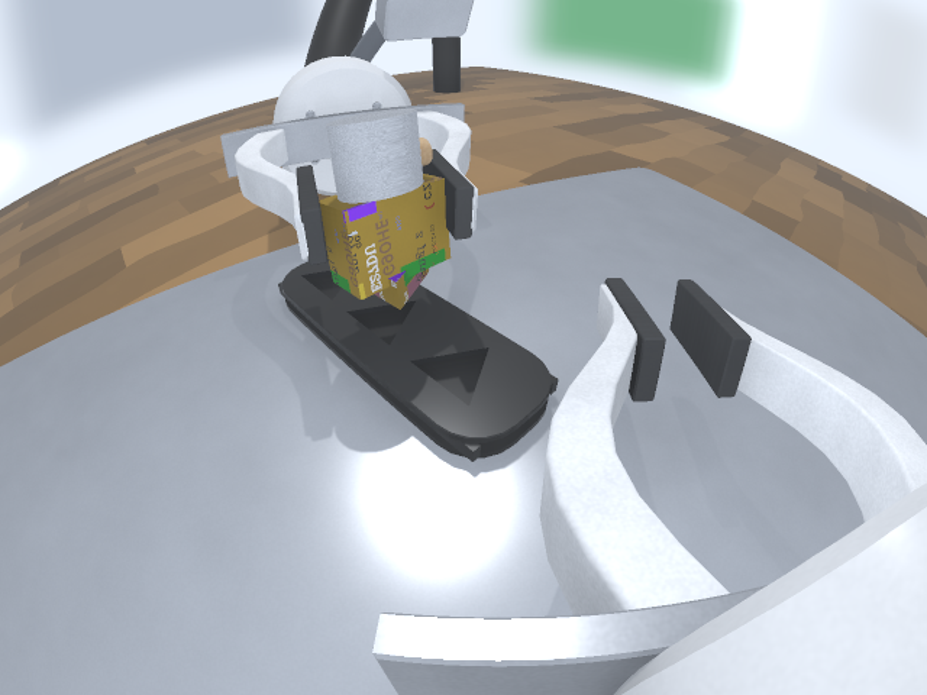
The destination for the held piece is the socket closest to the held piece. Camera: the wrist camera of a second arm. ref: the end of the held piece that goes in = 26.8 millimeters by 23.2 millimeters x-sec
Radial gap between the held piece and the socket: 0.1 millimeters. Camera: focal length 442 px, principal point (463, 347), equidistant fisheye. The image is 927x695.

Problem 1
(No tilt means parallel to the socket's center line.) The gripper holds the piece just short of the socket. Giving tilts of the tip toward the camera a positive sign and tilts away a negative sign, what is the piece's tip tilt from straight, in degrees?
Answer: +5°
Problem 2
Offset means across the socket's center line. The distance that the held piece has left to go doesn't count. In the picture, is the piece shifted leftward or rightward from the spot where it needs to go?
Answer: It's shifted rightward.
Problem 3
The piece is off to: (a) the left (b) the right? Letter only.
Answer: b
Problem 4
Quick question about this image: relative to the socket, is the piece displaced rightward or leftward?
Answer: It's displaced rightward.
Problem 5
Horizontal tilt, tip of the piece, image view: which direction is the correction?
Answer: Left
